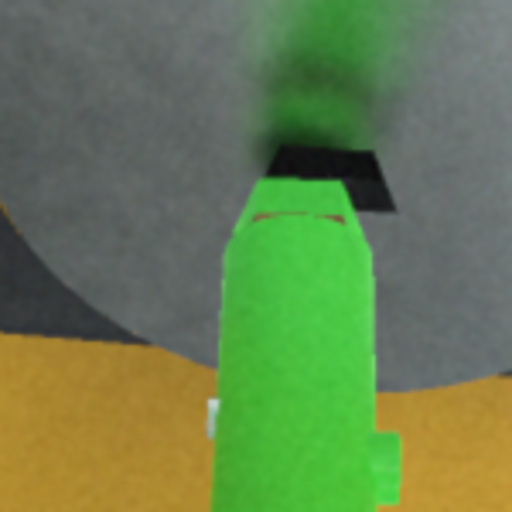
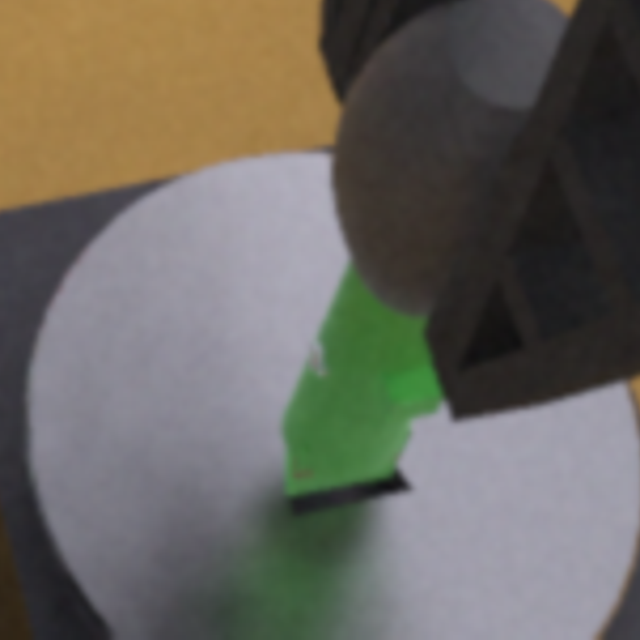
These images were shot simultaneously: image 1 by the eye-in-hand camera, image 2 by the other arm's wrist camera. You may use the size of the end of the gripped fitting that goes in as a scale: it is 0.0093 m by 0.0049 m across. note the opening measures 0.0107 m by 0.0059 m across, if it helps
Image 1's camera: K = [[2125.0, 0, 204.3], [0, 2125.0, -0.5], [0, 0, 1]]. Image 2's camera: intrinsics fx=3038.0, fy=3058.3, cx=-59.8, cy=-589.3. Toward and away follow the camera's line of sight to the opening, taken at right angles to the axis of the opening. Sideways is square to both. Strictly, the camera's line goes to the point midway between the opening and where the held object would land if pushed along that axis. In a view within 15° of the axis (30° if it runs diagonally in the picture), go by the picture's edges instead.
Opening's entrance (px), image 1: (325, 178)
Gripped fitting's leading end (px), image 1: (299, 204)
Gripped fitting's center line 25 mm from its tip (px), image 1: (294, 482)
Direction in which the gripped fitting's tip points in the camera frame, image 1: [0.05, -0.61, 0.79]
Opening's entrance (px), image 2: (342, 469)
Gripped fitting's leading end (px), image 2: (328, 459)
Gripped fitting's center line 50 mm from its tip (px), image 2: (470, 147)
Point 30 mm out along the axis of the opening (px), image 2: (396, 303)
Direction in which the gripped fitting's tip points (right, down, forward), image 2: [-0.11, 0.69, 0.72]
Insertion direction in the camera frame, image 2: [-0.04, 0.68, 0.74]
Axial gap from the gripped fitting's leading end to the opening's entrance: 0.0029 m
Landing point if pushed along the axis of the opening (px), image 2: (323, 474)
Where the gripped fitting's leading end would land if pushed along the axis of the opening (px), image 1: (302, 176)
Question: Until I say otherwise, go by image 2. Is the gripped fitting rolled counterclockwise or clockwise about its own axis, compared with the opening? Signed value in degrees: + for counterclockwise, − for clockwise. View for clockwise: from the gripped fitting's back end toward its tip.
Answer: 0
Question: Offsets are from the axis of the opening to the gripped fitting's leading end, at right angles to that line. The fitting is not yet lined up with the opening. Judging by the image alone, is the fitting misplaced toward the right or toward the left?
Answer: Toward the left
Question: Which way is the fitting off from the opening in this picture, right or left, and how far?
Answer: Left, 1.4 mm
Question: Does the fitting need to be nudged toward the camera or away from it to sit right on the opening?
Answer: Away from it
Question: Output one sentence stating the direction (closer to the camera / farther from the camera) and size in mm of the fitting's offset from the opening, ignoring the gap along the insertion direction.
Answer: The fitting is 1.0 mm closer to the camera.
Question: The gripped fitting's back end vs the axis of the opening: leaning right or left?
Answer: Right
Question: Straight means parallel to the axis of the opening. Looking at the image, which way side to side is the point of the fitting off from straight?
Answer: Left
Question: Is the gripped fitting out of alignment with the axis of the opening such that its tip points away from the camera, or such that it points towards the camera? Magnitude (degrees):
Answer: Towards, 3 degrees
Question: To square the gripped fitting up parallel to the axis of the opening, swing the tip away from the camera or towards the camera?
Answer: Away
